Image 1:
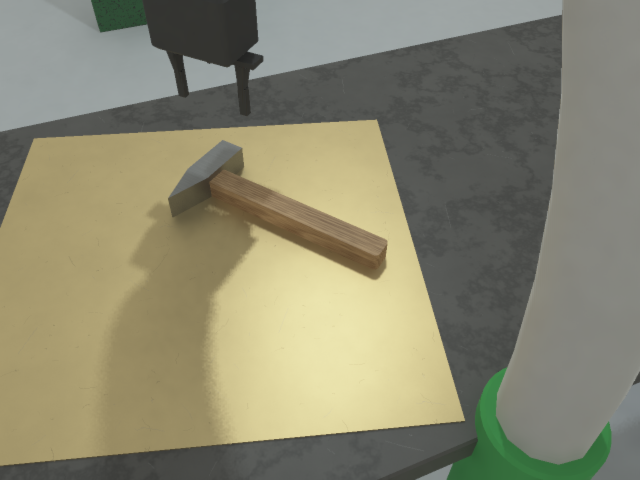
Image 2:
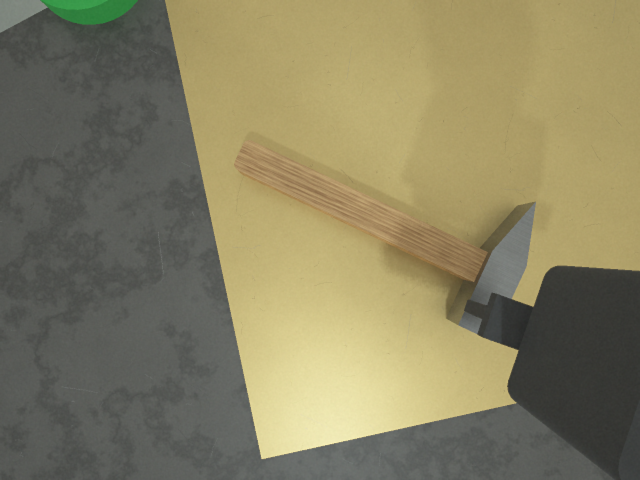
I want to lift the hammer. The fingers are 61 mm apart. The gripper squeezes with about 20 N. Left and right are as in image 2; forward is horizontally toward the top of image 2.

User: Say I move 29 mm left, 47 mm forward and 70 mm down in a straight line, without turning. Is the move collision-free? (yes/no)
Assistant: no
